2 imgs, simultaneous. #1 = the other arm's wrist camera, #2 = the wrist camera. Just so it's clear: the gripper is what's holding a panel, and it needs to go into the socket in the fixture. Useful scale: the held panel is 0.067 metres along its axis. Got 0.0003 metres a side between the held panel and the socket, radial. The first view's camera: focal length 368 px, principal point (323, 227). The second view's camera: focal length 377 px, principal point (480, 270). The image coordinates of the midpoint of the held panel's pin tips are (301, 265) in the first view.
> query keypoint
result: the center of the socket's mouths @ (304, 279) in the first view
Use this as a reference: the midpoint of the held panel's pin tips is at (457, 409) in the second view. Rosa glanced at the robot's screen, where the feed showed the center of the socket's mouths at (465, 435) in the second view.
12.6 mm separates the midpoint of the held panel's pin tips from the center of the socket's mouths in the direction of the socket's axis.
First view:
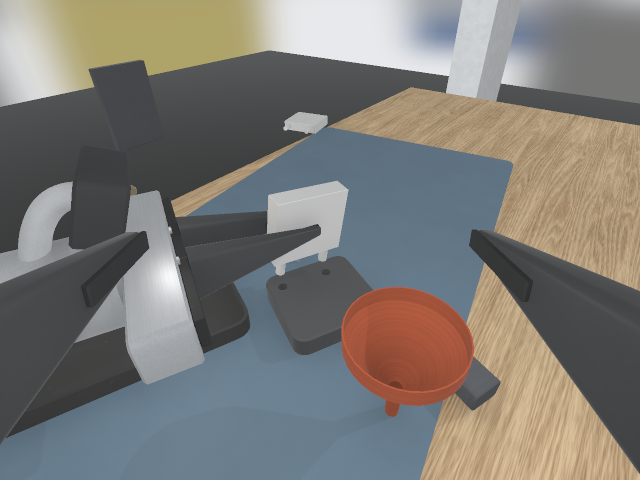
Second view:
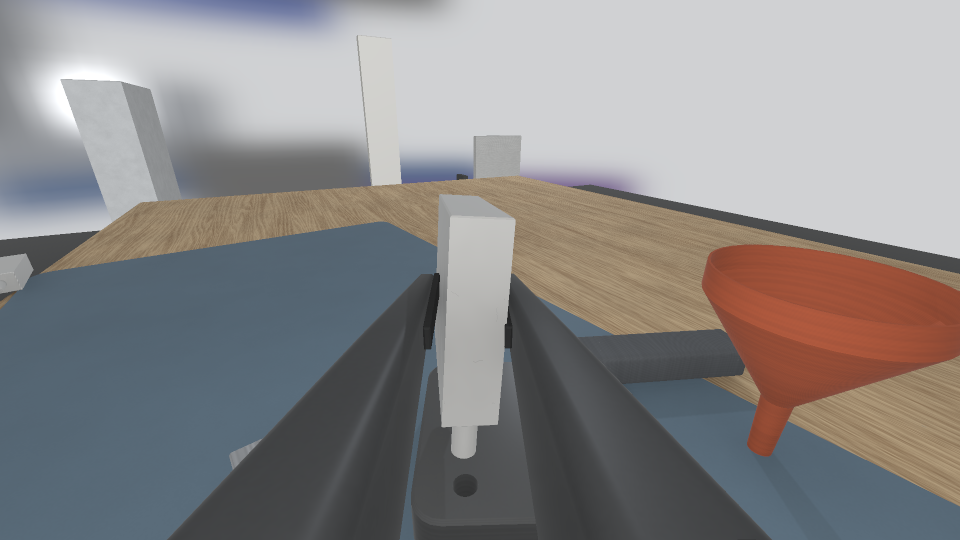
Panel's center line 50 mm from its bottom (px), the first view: (307, 212)
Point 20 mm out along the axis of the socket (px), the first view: (304, 260)
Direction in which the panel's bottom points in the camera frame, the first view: [-0.12, 0.81, 0.57]
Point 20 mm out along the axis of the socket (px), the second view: (465, 388)
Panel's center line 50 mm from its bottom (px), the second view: (465, 262)
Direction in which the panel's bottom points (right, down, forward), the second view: [-0.06, 0.96, 0.27]
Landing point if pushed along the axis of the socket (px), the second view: (458, 438)
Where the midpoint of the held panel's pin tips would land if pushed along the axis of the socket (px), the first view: (302, 277)
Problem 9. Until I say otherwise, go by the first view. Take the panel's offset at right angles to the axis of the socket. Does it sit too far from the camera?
Yes.
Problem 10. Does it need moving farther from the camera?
No.
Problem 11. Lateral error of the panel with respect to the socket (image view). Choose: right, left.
Left
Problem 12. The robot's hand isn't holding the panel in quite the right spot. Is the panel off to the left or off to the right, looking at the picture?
It's off to the left.
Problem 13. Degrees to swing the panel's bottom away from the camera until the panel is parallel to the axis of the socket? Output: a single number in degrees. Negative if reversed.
-1
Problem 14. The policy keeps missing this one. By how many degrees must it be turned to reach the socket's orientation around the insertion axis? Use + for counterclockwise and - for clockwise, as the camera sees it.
-6°
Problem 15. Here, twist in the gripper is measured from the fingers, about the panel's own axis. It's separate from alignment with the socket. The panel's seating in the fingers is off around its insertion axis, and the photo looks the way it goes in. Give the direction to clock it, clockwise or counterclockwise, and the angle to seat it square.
clockwise, 6°
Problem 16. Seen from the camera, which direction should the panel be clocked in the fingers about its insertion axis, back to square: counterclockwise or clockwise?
clockwise
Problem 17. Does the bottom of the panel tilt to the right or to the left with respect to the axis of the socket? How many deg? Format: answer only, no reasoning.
Left, 7 degrees
